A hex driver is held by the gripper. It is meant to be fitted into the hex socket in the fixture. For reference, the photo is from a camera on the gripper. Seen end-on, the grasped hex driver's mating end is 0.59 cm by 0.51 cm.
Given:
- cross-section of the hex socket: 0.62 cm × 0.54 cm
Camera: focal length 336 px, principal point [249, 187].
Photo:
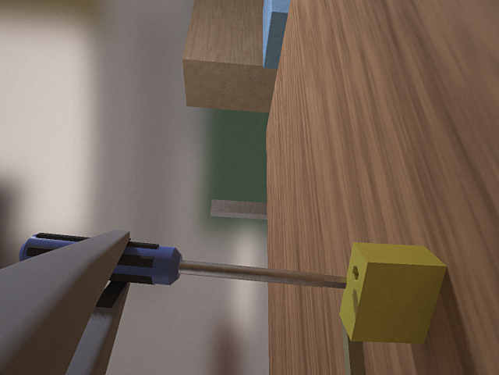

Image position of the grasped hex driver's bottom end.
[345, 282]
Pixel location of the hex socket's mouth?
[355, 273]
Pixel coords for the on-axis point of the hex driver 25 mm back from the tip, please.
[288, 277]
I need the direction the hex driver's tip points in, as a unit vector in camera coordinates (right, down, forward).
[0.99, 0.10, 0.03]
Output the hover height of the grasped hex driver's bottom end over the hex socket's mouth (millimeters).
3.7
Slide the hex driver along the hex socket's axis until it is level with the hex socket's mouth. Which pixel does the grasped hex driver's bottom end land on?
[353, 283]
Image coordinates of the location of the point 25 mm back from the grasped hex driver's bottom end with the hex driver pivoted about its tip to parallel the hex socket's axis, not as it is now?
[288, 280]
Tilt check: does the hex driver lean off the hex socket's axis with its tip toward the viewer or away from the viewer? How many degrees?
1° toward
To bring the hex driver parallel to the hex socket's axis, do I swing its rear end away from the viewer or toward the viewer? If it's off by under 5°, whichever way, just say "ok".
ok
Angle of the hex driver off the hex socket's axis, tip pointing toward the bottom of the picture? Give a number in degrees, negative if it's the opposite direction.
3
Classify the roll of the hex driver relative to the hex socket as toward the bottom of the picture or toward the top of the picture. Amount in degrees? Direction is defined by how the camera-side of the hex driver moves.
Unclear from this view: probably between 18° up and 16° down. I'd look again from closer, or from another side.
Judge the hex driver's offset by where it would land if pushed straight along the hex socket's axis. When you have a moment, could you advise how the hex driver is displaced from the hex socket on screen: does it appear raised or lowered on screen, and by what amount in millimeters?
Lowered, 4.0 mm
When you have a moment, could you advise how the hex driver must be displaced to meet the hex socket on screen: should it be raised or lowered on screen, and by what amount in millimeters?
Raised, 4.0 mm
